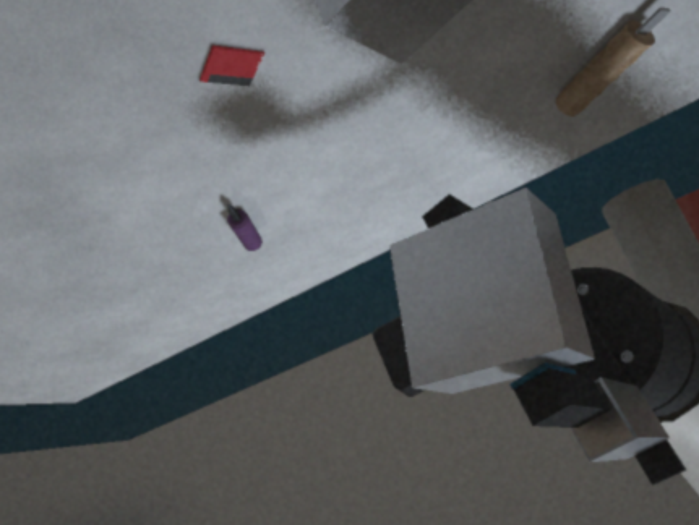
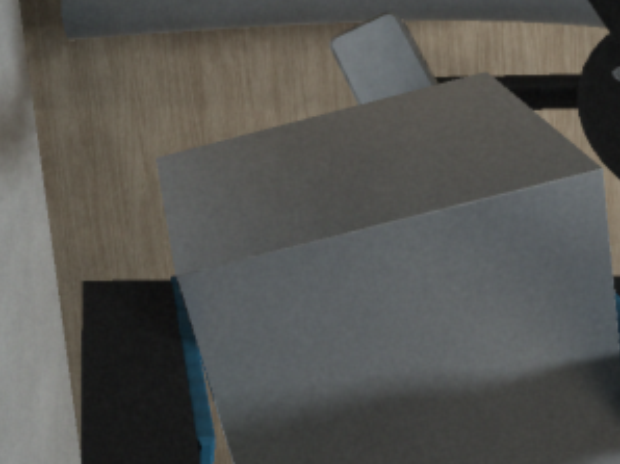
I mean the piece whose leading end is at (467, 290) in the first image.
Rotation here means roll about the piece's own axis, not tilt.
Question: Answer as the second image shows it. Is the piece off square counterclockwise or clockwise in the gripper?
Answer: Counterclockwise
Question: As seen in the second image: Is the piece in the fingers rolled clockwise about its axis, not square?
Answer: No
